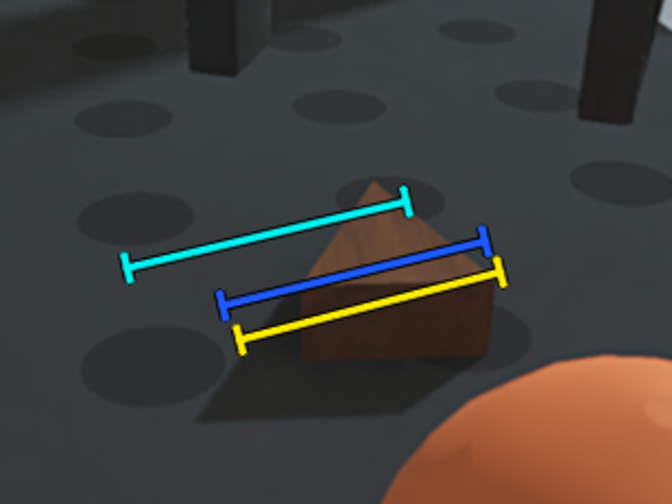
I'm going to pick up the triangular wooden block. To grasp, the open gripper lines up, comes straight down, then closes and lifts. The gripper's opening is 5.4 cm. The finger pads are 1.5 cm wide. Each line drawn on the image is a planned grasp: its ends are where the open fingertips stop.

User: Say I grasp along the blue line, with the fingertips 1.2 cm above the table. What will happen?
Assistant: It's held firmly, and lifts cleanly.
